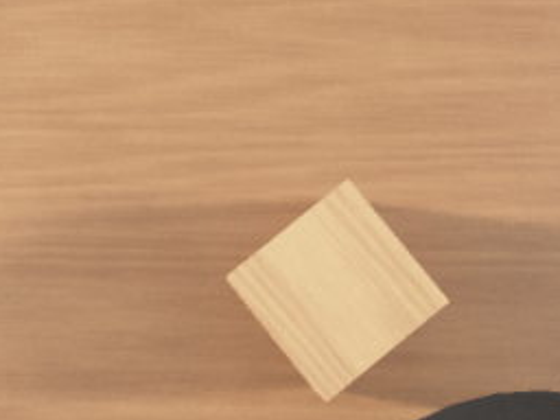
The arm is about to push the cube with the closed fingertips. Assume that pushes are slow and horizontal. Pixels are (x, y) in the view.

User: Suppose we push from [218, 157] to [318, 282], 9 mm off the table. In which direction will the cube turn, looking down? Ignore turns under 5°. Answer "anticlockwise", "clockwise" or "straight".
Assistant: straight
